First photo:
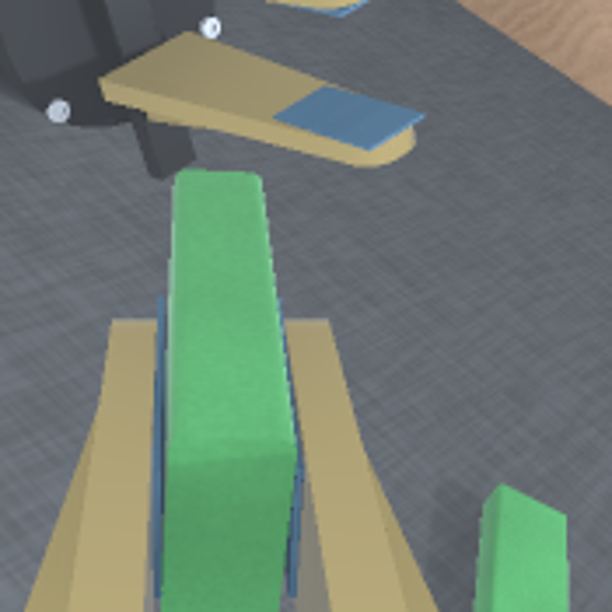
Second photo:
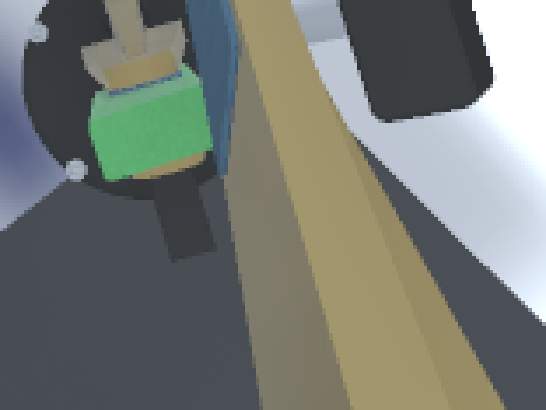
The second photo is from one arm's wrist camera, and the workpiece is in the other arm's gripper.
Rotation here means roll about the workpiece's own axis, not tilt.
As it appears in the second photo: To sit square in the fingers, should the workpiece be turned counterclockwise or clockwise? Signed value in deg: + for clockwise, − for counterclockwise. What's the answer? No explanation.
3
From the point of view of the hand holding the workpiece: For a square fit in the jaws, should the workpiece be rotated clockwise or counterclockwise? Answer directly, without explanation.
counterclockwise
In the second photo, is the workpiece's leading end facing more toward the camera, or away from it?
toward
